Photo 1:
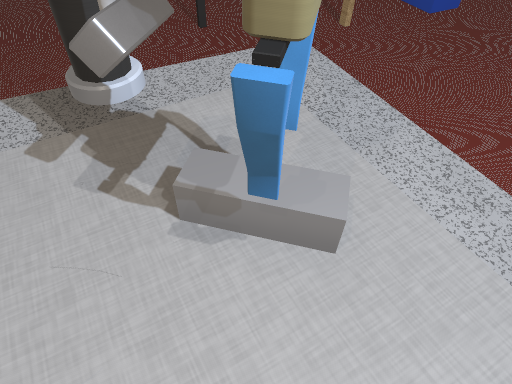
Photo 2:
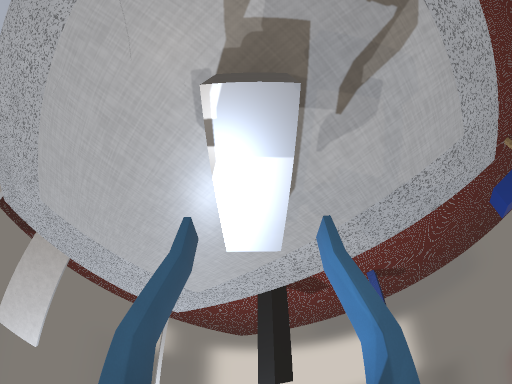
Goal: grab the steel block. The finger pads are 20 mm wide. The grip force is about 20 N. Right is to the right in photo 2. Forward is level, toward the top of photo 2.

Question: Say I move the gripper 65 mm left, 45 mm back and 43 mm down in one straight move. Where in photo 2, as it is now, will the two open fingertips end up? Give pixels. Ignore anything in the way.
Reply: (151, 220) and (223, 222)

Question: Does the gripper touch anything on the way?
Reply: Yes.

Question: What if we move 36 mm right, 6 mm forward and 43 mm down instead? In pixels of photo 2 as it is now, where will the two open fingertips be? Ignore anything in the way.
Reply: (256, 175) and (351, 175)

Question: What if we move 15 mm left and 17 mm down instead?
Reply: (178, 207) and (290, 206)

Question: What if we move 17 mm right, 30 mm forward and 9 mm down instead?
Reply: (220, 176) and (356, 175)

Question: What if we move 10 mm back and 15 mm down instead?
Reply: (202, 221) and (311, 220)
